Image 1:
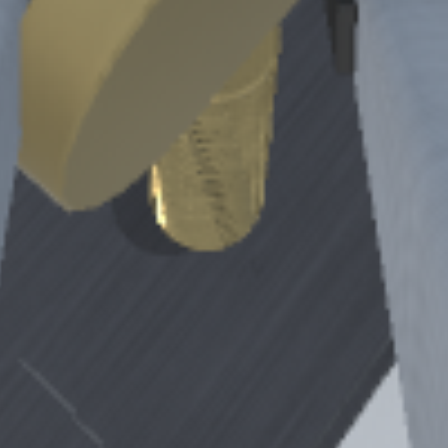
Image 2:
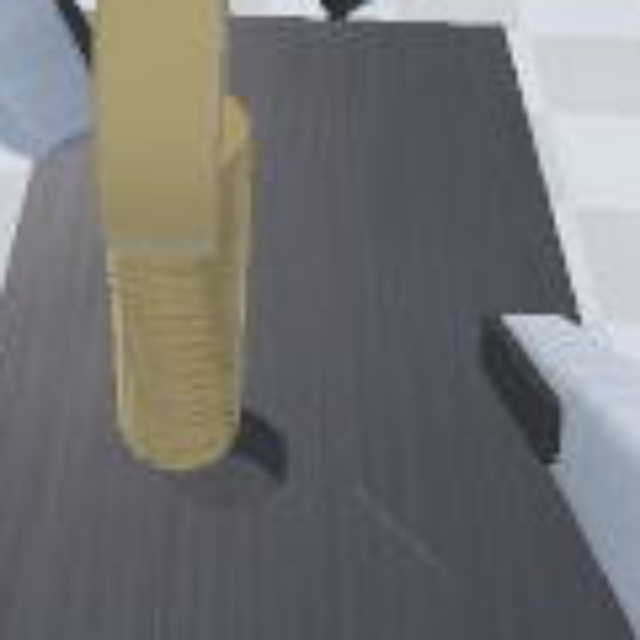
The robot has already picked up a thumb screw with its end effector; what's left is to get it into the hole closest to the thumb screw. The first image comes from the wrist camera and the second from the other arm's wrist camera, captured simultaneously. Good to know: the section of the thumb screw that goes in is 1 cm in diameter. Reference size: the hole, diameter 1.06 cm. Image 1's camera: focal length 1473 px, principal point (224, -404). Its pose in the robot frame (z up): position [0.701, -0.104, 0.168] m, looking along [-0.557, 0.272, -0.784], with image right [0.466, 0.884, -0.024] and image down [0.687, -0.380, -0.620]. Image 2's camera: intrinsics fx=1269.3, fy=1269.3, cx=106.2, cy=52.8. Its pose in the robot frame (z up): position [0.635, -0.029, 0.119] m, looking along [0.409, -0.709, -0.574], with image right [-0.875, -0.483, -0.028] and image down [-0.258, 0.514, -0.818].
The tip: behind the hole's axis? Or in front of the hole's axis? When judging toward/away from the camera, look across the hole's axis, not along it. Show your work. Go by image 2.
Image 2: tip at (178, 421), hole at (225, 455)
Image 1: tip at (207, 194), hole at (168, 194)
Let g be the gap along the axis, d the offset away from image 2's camera, and s the offset to the right in image 2
s ≈ -4.0 mm
In image 2 it looks 2.4 mm out along the axis: 0.61 g + 0.79 d + 0.02 s = 2.4
In image 1 it looks -0.8 mm out along the axis: 0.29 g - 0.62 d + 0.73 s = -0.8
Solving: g = 5.3 mm, d = -0.9 mm
=> In front

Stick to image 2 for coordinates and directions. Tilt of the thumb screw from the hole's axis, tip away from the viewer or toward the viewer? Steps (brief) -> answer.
Tip at (178, 421)
30 mm back along its center line: (177, 151)
If it were straight, that would be at (180, 133)
The difference has a component of 18.1 px toward the viewer
At about 9.4 px/mm, that's 18.1 / 9.4 = 1.9 mm
Its tail end leans asin(1.9 / 30) = 4° that way, so its tip points away from the viewer
=> Away
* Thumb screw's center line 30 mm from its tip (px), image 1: (211, 49)
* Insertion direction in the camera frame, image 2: [0.03, 0.82, 0.57]
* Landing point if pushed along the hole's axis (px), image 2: (178, 463)
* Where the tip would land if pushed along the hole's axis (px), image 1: (209, 212)

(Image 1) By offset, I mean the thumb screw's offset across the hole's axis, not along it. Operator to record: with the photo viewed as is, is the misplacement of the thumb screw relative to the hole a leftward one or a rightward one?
Rightward
